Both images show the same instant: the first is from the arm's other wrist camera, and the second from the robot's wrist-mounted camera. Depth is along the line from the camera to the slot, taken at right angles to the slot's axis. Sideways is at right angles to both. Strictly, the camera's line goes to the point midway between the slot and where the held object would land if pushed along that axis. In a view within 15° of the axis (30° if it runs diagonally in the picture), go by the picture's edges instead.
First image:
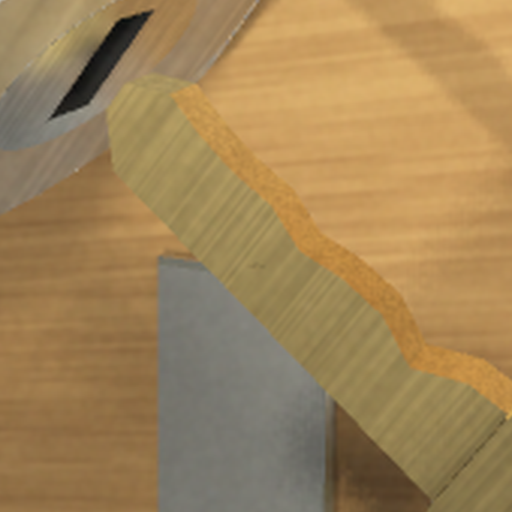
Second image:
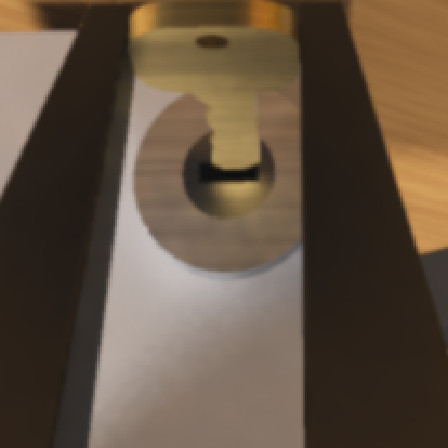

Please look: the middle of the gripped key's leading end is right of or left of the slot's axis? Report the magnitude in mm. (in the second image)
1.0 mm right

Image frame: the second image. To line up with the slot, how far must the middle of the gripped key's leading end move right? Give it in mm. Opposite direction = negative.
-1.0

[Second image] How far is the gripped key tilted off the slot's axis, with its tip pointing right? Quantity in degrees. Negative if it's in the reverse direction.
-1

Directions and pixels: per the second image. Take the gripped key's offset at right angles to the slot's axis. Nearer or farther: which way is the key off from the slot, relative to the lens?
Farther

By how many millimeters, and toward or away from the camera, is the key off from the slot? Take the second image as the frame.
0.8 mm away from the camera.
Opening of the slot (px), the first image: x=101, y=63
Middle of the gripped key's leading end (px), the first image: x=130, y=90
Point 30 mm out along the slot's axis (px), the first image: x=425, y=383
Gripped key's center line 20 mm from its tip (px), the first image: x=336, y=298
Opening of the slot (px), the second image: x=228, y=172
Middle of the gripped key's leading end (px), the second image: x=233, y=161
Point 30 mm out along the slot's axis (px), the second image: x=214, y=101
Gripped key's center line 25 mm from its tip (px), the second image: x=224, y=101
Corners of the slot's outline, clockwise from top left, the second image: x=199, y=162, x=258, y=161, x=258, y=182, x=198, y=183
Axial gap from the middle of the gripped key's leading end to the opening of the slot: 2.3 mm
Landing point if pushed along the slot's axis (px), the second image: x=234, y=165
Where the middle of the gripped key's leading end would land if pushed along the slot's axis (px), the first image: x=107, y=68
